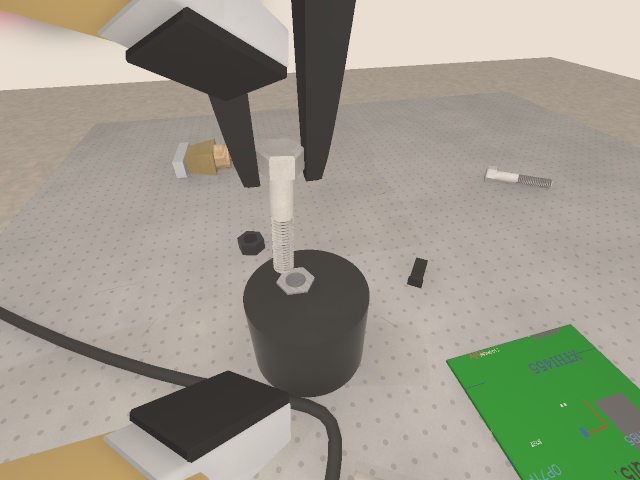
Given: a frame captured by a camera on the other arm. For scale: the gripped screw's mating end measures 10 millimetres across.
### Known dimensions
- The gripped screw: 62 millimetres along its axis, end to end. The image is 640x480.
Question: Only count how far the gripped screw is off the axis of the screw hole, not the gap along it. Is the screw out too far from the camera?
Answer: No
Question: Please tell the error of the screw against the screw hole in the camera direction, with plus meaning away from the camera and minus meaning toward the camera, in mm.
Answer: -8.0 mm
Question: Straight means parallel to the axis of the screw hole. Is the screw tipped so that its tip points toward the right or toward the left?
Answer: Its tip points toward the left.
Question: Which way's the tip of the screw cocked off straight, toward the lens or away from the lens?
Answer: Away
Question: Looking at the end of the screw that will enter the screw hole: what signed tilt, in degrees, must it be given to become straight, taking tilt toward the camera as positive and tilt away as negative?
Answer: 3°
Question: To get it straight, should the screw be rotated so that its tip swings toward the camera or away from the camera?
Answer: Toward the camera
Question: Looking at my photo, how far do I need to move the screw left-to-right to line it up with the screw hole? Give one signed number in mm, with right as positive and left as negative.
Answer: +5.4 mm
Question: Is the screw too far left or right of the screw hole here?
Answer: left
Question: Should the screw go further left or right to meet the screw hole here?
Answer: right
